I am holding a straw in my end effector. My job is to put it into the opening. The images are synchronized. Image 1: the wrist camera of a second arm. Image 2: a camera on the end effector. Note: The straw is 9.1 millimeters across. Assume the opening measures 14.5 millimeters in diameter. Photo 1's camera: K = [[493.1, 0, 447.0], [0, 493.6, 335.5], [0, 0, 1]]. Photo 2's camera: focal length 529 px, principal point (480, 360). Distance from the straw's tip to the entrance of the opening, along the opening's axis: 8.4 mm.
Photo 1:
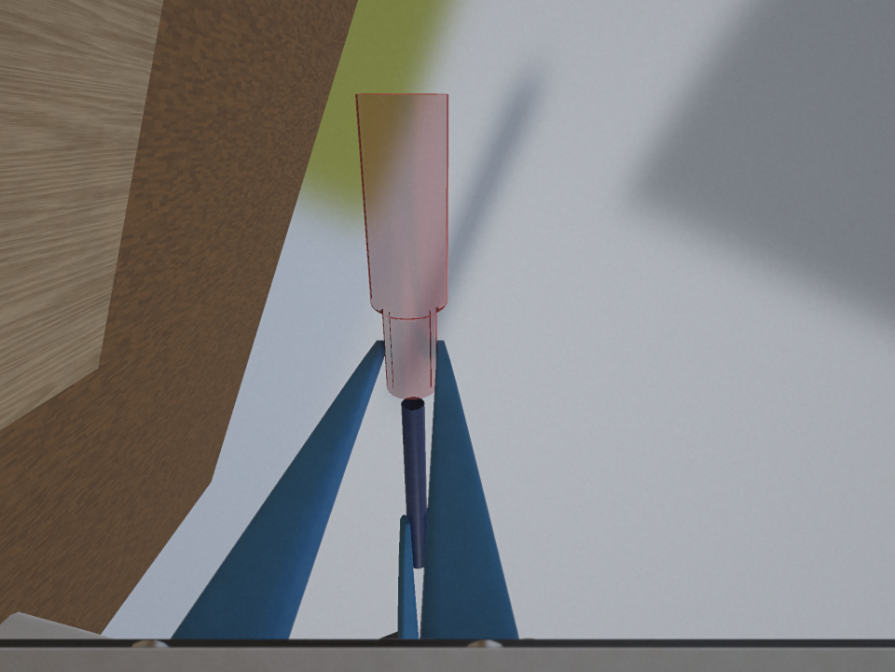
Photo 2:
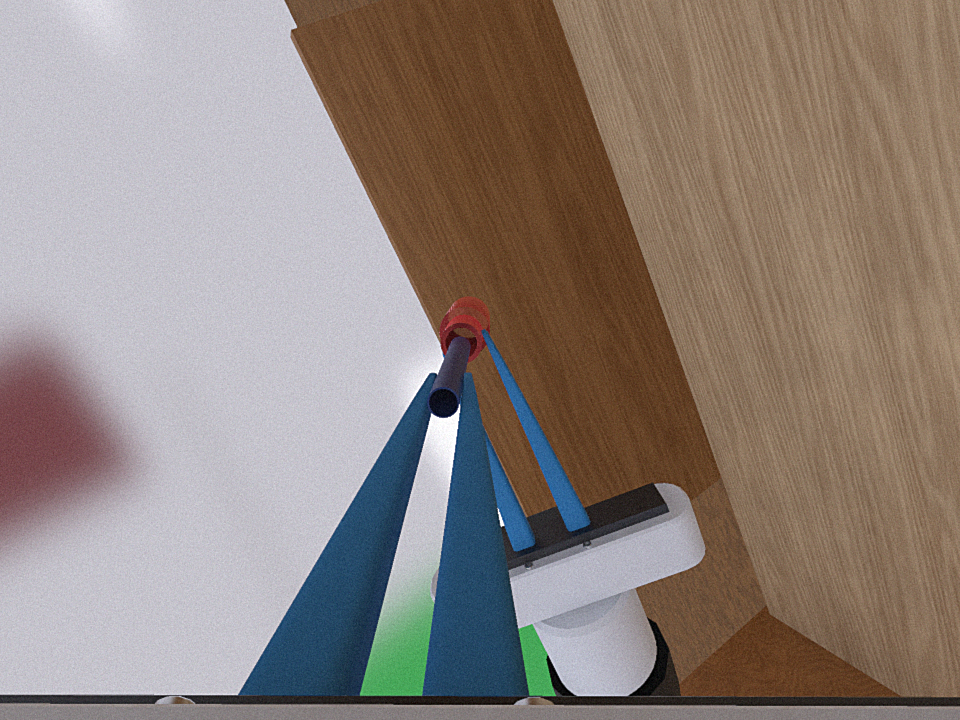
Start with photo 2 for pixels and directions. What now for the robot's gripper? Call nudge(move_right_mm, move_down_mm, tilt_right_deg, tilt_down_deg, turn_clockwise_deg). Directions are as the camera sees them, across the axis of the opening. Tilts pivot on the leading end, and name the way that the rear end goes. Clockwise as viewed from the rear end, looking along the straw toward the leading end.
nudge(0.0, 0.0, 0, 0, 0)
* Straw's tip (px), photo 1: (412, 403)
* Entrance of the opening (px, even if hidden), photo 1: (412, 385)
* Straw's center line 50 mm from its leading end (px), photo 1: (416, 499)
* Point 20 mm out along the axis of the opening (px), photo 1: (413, 427)
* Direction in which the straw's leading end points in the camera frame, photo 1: [0.00, -0.89, -0.46]
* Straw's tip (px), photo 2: (460, 346)
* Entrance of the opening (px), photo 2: (461, 343)
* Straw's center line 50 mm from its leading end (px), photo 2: (452, 371)
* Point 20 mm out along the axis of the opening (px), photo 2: (458, 351)
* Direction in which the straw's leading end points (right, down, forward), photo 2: [0.02, -0.20, 0.98]
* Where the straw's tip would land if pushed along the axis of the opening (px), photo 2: (461, 343)
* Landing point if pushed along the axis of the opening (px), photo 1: (412, 385)
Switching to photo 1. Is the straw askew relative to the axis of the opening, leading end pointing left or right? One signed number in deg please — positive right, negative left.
0
